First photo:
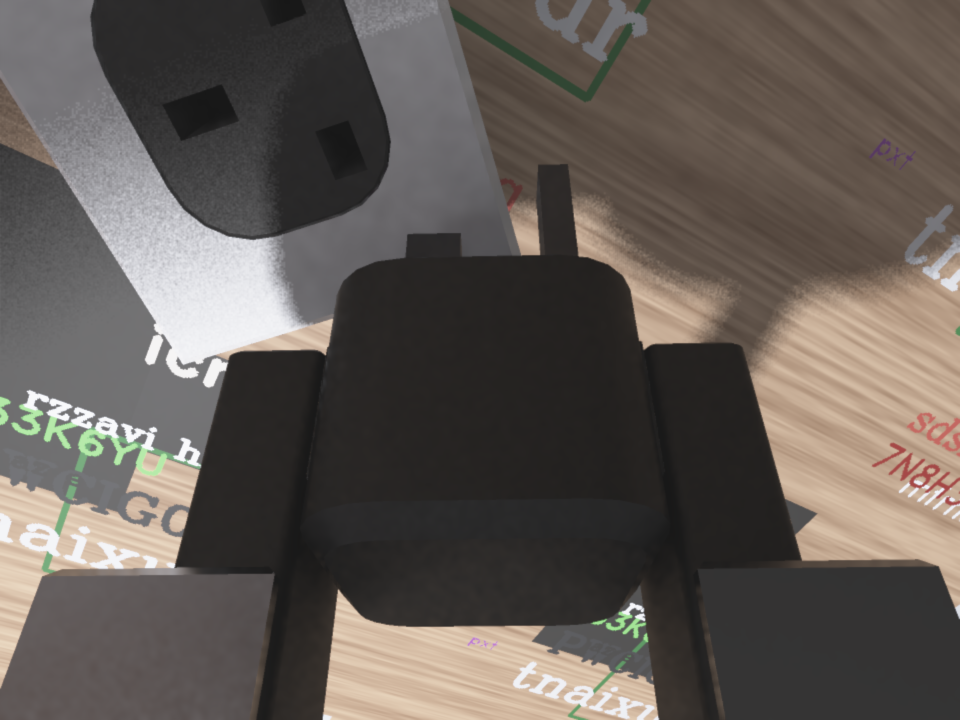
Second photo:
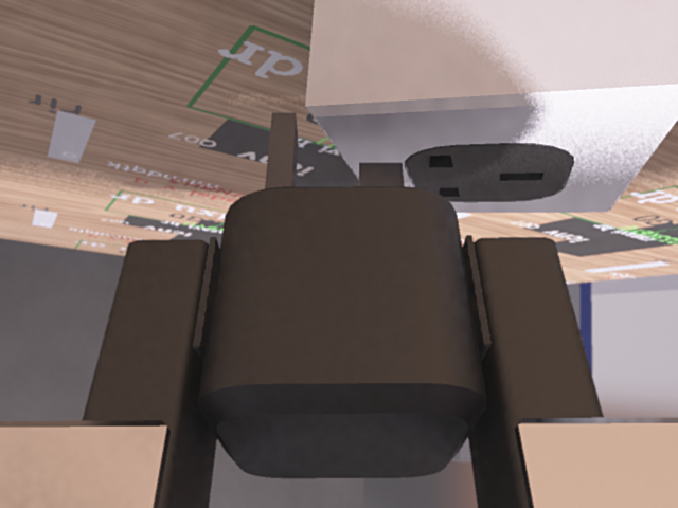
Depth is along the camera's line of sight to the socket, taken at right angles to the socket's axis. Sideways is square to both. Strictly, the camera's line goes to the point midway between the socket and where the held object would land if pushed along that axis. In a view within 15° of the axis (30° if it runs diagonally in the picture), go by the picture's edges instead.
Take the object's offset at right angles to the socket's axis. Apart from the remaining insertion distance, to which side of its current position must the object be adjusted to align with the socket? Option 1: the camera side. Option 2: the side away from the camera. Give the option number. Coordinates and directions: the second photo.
2

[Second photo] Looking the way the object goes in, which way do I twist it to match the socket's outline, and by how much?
Counterclockwise, 14°

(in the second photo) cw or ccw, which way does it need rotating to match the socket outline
ccw

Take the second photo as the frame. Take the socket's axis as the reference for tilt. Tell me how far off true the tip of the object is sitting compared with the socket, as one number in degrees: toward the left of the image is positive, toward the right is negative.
7°

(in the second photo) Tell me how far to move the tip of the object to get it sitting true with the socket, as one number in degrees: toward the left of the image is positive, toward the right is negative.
-7°

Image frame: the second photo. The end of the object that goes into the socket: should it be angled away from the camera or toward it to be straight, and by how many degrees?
Toward the camera, 24°

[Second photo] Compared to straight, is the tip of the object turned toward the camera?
No

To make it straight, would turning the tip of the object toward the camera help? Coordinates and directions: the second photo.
Yes

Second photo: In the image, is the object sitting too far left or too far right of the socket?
Left

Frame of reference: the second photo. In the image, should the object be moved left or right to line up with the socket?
Right
